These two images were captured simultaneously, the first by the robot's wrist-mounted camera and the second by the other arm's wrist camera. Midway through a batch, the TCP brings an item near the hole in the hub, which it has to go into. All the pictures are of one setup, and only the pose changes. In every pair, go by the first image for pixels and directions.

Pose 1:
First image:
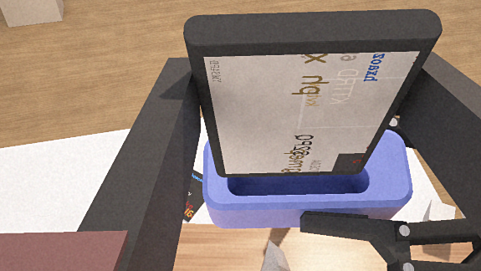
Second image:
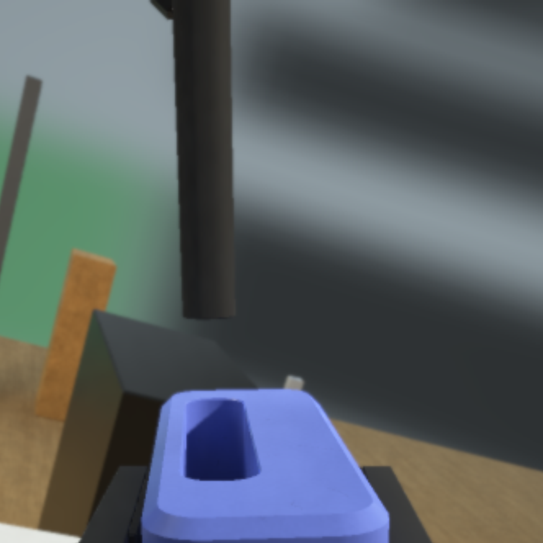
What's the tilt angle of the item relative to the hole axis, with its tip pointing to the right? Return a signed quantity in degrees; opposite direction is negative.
0.3
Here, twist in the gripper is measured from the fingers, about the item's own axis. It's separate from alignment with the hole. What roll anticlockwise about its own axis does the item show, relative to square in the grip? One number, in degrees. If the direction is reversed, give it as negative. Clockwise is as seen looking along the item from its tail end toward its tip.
0.0
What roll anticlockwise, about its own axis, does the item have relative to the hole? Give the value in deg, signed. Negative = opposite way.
0.0
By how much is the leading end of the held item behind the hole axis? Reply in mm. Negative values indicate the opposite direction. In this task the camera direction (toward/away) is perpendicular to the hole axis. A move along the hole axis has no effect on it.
-2.6
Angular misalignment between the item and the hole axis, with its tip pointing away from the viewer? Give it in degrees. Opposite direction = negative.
0.2
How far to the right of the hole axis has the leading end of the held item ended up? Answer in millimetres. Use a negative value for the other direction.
-4.7
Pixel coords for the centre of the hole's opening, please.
(298, 180)

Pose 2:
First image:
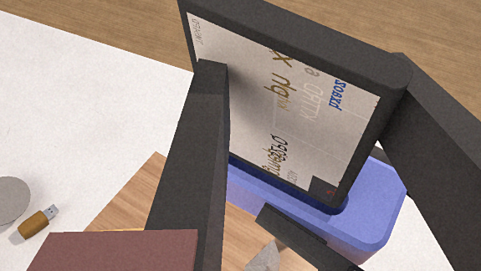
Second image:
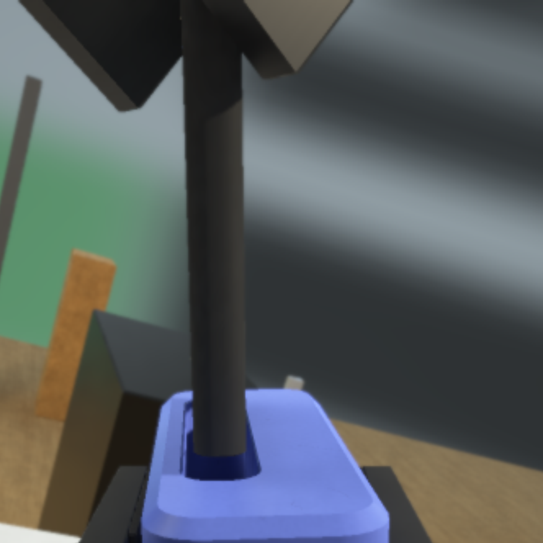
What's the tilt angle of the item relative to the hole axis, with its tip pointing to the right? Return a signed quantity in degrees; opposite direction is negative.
0.2
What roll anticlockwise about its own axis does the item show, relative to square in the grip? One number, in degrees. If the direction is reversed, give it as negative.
-29.3
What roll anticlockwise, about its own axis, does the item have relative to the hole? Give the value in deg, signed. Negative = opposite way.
0.0
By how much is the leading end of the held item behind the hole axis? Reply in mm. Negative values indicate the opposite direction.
-0.2
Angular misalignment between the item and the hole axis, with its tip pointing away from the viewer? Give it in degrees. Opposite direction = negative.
-0.1
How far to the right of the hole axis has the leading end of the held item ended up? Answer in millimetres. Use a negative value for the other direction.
0.4
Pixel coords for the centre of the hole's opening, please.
(273, 169)

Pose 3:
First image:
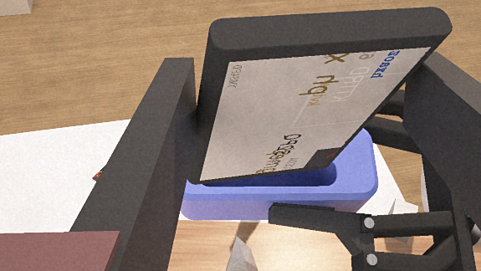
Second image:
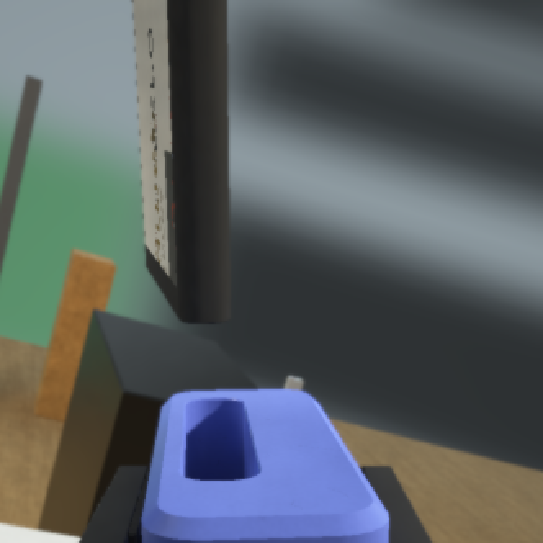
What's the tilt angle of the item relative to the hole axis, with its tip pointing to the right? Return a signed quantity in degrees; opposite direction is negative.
-5.8
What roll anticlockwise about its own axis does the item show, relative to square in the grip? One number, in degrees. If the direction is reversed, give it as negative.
8.9
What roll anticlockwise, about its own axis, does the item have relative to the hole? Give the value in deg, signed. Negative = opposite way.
8.8
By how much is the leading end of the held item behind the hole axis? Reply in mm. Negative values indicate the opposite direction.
-7.0
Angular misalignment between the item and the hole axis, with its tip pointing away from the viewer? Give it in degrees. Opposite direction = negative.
-1.7
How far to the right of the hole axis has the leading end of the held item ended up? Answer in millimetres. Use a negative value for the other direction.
-3.7
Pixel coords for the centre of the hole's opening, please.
(267, 172)

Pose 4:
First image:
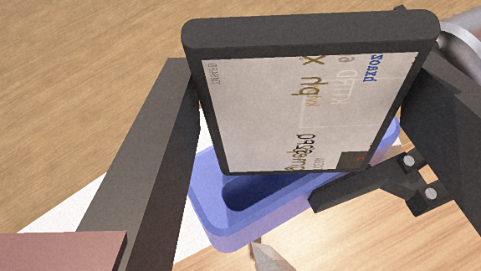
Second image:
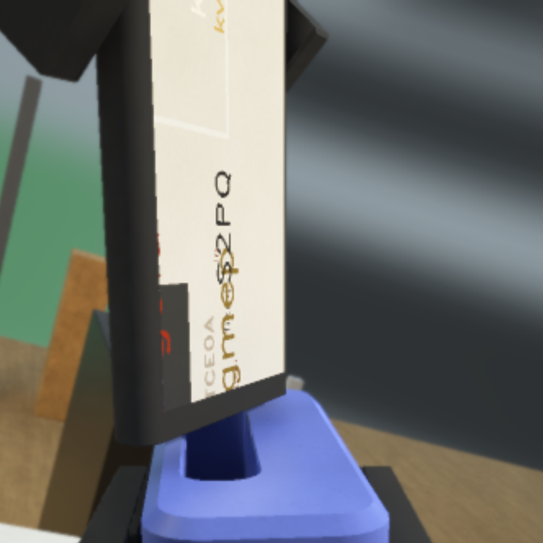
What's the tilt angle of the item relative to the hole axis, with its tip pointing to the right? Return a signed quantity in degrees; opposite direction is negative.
1.7
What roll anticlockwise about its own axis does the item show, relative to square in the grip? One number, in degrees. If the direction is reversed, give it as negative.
0.0
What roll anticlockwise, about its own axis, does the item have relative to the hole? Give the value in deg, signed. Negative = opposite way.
-28.2
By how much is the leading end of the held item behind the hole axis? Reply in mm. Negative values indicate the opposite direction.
-0.9
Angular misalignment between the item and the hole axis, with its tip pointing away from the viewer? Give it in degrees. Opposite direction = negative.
1.5
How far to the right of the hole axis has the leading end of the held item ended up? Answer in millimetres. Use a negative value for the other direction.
0.2
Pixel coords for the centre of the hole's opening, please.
(292, 164)
